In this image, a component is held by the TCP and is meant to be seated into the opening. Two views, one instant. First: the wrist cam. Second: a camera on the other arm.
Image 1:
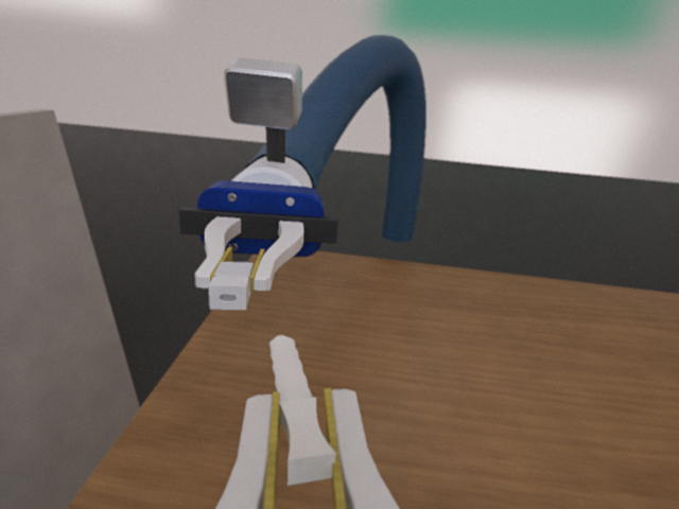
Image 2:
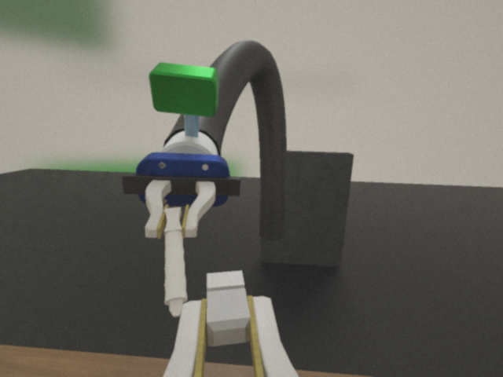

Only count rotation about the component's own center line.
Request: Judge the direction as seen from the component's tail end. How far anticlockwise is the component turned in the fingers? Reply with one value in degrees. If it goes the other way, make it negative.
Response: -2
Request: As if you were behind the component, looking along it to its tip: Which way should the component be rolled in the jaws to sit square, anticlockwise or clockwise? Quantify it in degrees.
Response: 2° anticlockwise
